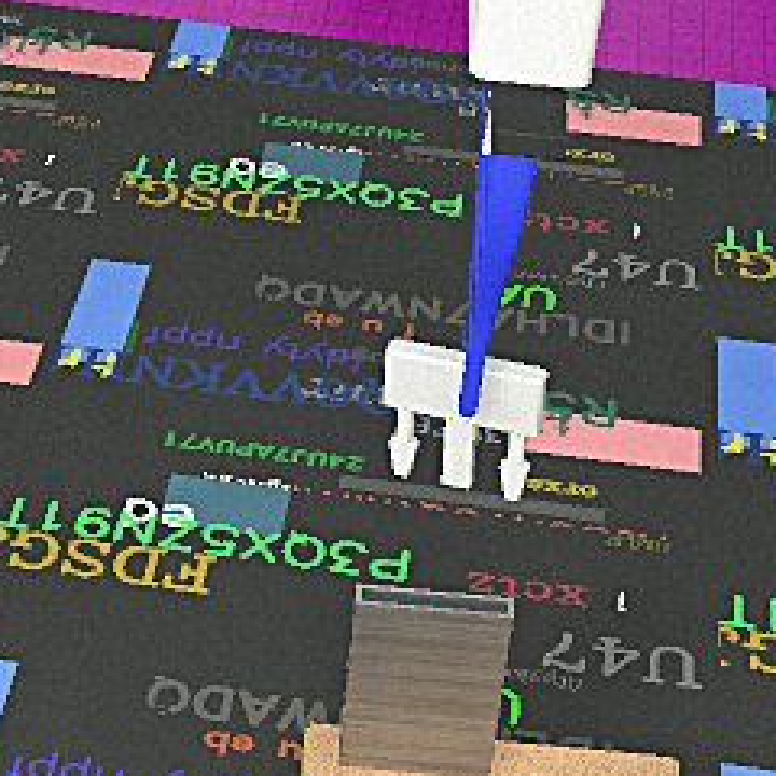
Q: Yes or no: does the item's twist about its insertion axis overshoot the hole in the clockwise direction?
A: Yes
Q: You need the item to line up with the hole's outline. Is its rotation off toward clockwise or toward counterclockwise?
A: It's off toward clockwise.
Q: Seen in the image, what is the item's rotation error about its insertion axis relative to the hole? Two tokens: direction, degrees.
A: clockwise 15.5
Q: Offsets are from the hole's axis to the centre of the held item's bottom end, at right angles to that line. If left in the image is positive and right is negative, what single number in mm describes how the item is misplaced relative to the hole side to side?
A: -2.0 mm
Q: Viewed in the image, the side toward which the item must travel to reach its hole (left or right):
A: Left
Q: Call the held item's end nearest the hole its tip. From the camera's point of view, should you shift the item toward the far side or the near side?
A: The near side
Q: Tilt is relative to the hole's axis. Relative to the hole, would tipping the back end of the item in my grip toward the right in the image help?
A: Yes
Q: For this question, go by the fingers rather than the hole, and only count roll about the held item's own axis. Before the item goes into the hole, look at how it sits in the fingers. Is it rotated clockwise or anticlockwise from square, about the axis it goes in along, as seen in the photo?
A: It's rotated clockwise from square.
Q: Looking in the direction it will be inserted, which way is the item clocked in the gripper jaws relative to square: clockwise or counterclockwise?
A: Clockwise
